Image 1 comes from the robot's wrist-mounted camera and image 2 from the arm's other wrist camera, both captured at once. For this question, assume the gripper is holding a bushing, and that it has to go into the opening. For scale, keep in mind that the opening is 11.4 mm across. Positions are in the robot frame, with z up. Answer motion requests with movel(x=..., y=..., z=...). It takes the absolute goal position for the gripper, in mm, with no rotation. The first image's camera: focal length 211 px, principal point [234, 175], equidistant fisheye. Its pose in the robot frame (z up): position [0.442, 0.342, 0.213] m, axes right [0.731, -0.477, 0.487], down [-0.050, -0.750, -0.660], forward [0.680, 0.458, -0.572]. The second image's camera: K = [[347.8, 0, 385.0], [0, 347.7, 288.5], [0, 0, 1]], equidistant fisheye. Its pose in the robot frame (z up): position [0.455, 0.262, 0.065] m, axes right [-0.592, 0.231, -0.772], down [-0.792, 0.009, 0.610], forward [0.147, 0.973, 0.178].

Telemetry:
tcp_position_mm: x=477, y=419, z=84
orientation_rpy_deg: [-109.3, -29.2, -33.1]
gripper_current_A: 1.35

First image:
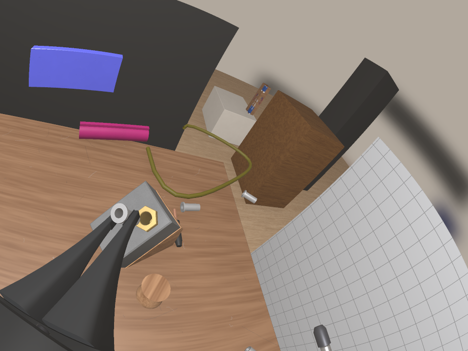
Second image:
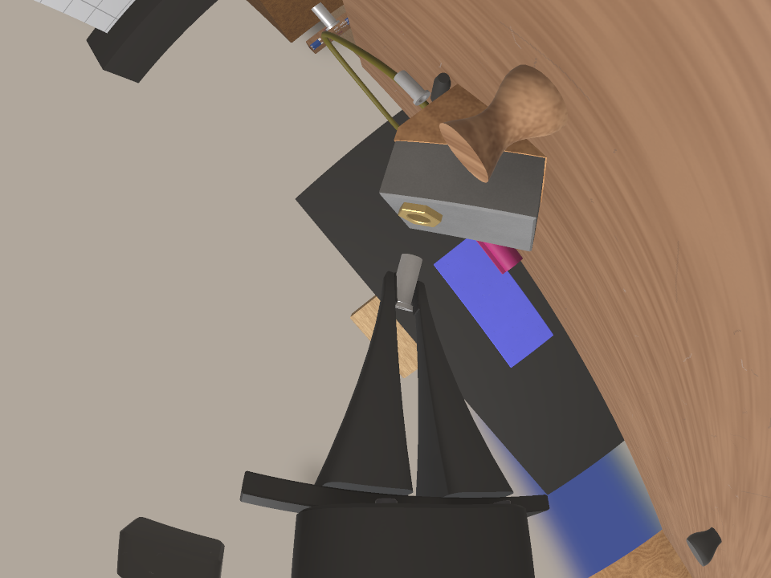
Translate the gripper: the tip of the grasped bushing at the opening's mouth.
movel(x=491, y=426, z=71)
